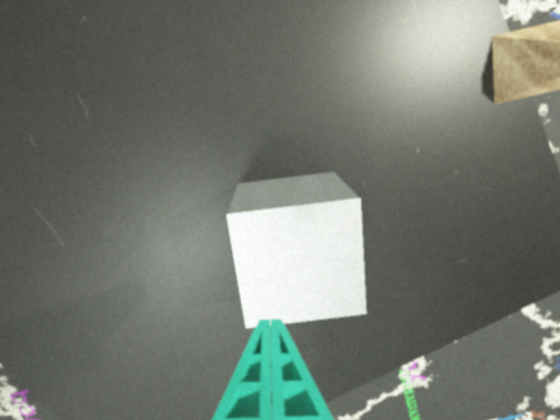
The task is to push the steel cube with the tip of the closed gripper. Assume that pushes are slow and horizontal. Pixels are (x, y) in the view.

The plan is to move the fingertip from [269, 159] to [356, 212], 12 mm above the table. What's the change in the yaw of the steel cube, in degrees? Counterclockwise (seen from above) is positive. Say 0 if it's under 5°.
-29
